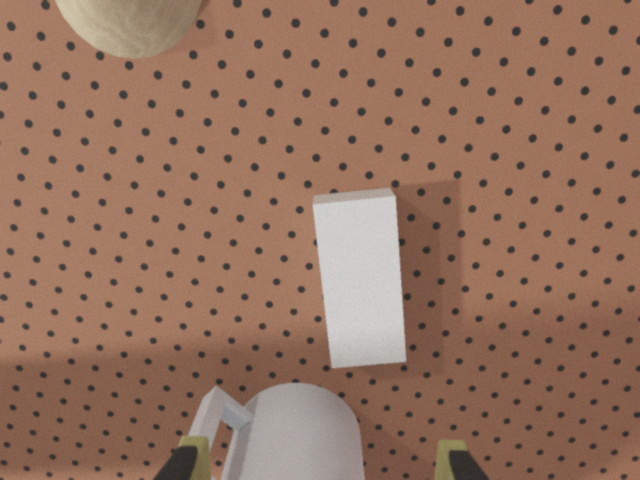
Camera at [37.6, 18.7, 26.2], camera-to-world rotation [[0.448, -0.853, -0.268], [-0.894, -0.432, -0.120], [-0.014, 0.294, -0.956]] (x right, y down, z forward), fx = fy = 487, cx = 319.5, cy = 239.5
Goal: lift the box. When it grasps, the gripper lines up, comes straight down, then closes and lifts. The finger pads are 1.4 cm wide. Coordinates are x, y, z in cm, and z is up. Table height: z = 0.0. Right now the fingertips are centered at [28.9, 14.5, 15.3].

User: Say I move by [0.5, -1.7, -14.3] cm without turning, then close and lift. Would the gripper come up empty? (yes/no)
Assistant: no

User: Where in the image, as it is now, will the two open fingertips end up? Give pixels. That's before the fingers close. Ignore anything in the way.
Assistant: [301, 277] and [411, 278]

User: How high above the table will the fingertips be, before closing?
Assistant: 1.0 cm

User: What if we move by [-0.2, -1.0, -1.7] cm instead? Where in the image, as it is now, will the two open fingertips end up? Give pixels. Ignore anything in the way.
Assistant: [250, 436] and [448, 439]

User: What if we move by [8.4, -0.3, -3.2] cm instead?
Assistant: [356, 171] and [568, 173]
